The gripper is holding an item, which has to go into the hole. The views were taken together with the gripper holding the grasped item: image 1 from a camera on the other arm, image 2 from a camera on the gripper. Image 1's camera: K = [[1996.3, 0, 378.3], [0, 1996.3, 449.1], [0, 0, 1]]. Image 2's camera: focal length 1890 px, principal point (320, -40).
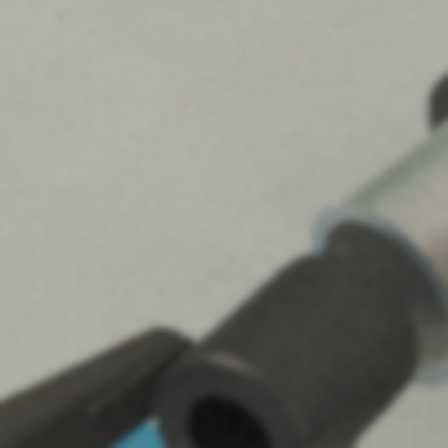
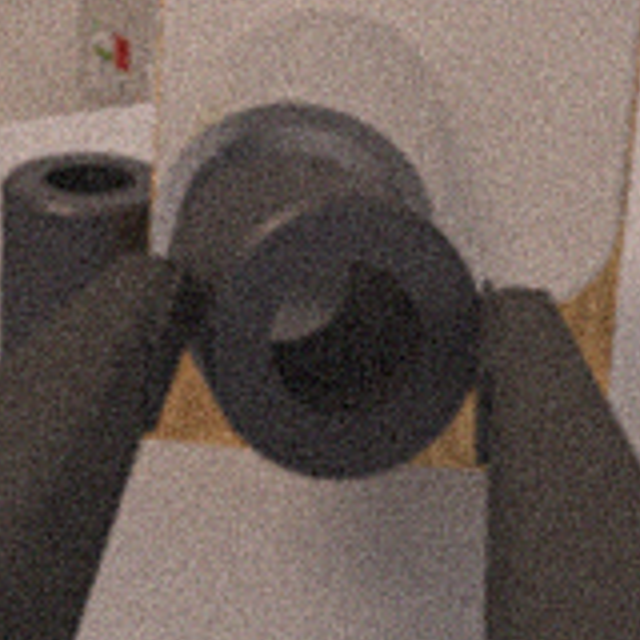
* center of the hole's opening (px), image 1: (386, 297)
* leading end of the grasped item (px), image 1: (341, 331)
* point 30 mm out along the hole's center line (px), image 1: (201, 437)
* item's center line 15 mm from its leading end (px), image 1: (276, 394)
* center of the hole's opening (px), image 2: (293, 240)
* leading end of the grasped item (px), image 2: (285, 274)
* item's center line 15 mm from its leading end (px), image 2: (320, 311)
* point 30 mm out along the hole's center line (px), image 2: (252, 391)
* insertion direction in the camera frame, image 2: [0.09, -0.22, 0.97]
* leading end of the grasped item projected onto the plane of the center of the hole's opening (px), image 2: (294, 240)
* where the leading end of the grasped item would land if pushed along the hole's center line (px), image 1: (386, 297)
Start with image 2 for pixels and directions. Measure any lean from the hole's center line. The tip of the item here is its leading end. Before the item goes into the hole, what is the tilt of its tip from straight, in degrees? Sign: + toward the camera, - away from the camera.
-15°
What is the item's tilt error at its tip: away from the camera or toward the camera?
The tip is off by 15° away from the camera.
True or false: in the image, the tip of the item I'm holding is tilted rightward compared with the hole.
False
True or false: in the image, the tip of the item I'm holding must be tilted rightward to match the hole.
True
